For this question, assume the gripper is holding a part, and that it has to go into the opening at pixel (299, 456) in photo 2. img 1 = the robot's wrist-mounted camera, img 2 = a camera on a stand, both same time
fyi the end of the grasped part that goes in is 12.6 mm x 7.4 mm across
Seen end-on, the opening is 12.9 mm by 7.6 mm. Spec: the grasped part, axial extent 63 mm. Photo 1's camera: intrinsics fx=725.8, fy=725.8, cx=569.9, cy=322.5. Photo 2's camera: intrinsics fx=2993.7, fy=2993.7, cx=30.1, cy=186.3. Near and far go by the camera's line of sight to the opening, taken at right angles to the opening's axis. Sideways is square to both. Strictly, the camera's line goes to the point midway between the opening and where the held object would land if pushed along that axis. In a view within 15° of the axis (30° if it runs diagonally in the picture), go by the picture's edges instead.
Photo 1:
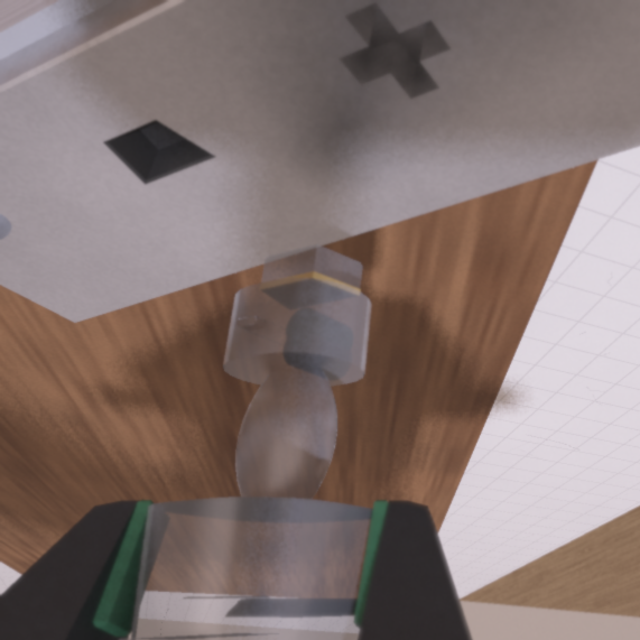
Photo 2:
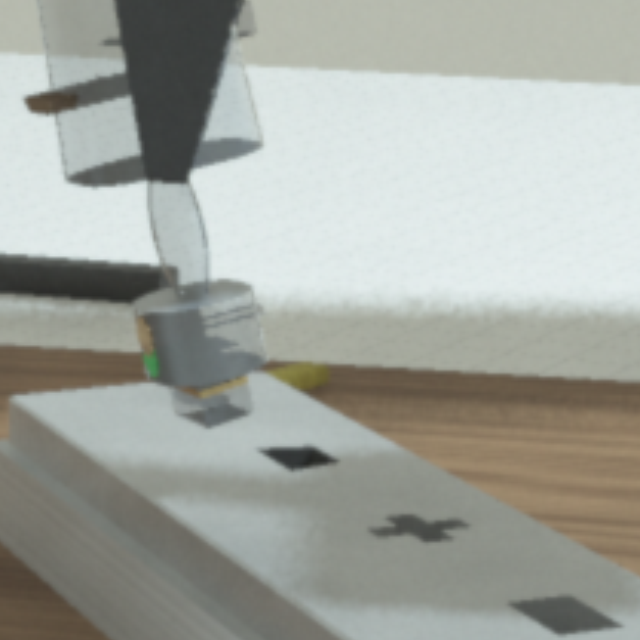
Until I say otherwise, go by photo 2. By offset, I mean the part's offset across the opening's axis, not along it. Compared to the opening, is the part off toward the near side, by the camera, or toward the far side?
Toward the near side, 20 mm.
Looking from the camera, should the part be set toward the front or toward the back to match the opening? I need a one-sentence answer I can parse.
It should be set toward the back.
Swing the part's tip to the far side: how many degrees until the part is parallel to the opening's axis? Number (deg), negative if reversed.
0
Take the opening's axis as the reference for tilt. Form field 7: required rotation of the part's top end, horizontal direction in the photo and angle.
Right, 10°
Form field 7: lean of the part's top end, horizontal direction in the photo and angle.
Left, 10°
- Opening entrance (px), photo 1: (155, 151)
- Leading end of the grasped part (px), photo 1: (310, 260)
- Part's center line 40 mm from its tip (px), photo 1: (269, 557)
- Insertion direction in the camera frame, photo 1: [0.00, -0.85, 0.52]
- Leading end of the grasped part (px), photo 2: (216, 415)
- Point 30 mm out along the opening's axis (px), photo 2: (297, 245)
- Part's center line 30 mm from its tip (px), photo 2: (171, 196)
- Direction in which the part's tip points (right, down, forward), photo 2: [0.21, 0.97, 0.14]
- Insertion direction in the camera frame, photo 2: [0.03, 0.99, 0.16]
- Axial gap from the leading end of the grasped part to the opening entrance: 11 mm
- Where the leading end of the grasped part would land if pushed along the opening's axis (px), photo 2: (217, 494)
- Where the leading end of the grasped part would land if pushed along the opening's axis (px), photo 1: (323, 202)
